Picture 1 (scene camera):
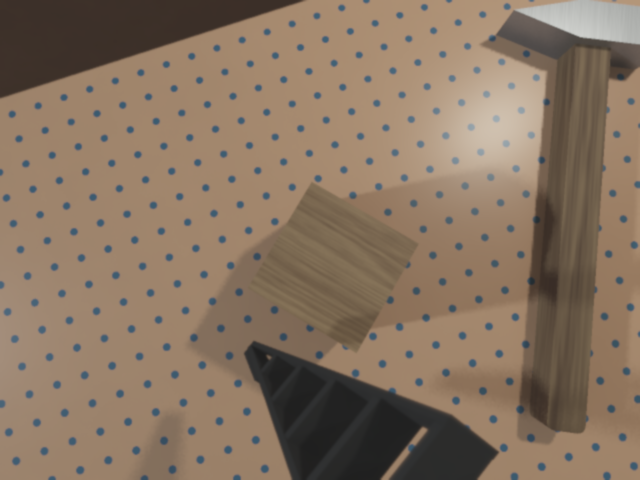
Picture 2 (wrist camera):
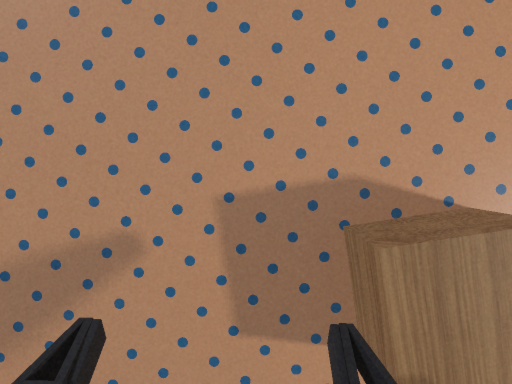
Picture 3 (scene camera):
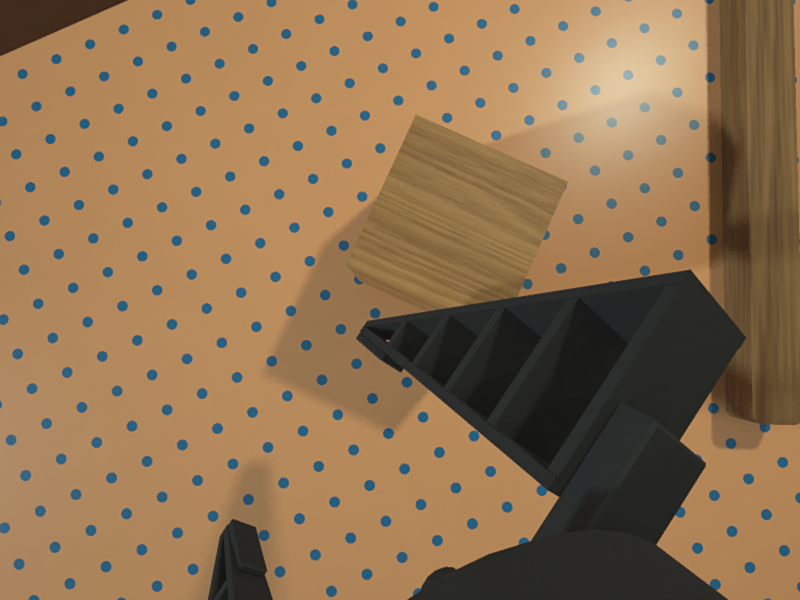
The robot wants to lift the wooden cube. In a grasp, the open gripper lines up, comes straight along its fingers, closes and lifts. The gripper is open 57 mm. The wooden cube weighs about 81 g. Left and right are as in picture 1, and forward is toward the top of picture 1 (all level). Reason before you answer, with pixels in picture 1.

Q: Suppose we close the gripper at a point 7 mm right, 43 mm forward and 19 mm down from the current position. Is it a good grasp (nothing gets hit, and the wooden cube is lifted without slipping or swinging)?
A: Open fingertips: [188, 348] and [278, 243]
Their height above the table: 46 mm
Way in: a finger hits the wooden cube at [293, 249].
Answer: No
